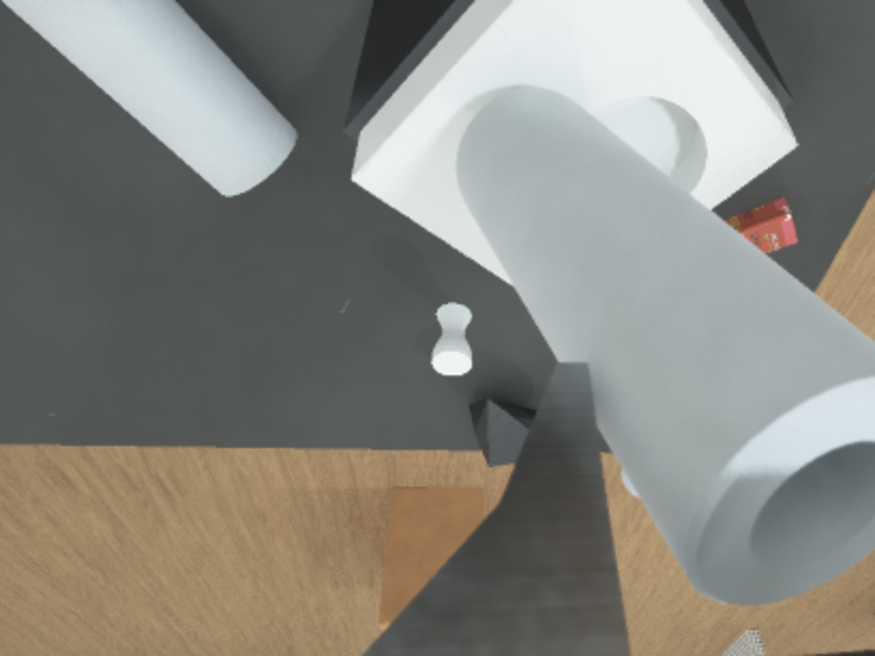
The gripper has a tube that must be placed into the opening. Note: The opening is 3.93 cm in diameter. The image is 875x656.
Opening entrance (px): [637, 163]
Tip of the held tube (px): [532, 168]
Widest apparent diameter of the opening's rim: 142 px
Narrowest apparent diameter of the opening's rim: 122 px
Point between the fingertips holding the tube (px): [719, 370]
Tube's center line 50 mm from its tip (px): [605, 252]
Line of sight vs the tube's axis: 25°
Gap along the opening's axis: 11 mm
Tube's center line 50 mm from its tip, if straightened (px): [540, 308]
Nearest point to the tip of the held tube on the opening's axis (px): [642, 187]
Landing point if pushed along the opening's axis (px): [530, 144]
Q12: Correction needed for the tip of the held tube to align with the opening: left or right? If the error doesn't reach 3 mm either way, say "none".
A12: Right
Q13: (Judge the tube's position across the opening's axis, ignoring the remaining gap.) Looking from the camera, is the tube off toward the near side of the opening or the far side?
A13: Near side
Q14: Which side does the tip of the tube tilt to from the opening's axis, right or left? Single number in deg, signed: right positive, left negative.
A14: -18
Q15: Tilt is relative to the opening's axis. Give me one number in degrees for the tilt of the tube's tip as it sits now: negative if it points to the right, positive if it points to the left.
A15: +18°
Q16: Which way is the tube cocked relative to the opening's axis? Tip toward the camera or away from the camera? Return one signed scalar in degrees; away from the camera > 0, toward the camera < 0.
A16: 12
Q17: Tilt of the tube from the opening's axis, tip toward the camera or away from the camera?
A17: Away
